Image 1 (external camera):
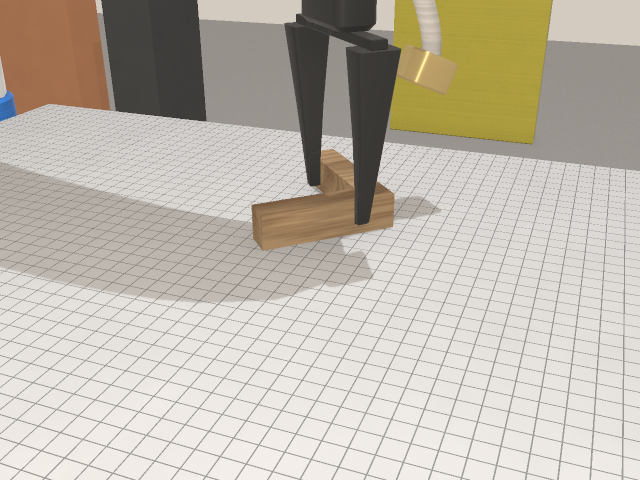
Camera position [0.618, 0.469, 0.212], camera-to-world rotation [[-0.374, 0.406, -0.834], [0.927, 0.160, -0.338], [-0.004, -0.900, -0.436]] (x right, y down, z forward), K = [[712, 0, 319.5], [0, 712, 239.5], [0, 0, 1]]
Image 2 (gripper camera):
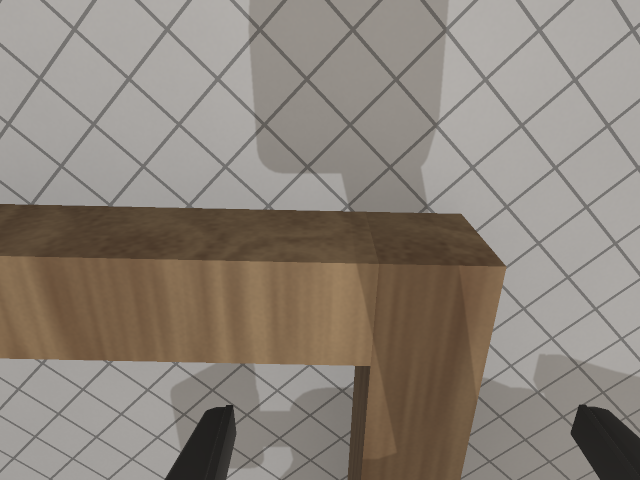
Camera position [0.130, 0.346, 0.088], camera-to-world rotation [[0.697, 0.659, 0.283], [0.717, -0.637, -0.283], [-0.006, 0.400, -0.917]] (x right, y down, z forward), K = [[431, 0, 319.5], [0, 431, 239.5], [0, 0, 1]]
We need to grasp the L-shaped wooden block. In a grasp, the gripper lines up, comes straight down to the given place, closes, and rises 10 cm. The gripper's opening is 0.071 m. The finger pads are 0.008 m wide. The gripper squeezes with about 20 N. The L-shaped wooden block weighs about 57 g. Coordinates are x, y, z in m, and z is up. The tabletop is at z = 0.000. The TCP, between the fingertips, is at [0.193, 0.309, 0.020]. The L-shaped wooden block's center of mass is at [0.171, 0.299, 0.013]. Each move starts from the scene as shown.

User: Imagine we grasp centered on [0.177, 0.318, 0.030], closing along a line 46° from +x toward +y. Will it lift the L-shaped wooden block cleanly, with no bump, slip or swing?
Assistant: No

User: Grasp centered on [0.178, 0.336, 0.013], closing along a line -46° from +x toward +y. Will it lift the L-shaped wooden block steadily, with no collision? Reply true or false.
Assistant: false

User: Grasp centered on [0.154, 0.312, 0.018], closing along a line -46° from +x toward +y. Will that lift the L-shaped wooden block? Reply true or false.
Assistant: true

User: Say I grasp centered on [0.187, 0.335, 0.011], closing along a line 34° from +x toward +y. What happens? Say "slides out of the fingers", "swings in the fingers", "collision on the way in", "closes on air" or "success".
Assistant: collision on the way in

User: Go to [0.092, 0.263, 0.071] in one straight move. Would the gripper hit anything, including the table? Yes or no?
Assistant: No
